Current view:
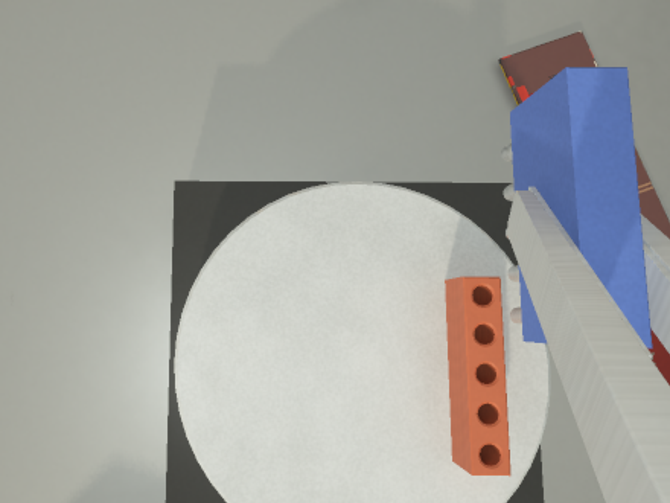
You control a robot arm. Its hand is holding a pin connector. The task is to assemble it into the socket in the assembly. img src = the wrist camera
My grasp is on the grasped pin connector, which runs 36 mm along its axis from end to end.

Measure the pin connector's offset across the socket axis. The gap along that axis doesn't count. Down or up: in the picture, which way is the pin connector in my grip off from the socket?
up
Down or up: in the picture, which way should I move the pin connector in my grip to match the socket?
down
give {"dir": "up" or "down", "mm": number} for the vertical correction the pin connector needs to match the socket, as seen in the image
{"dir": "down", "mm": 27.6}
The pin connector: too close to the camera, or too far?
Too far
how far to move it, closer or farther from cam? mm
closer, 4.7 mm
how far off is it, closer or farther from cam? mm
farther, 4.7 mm
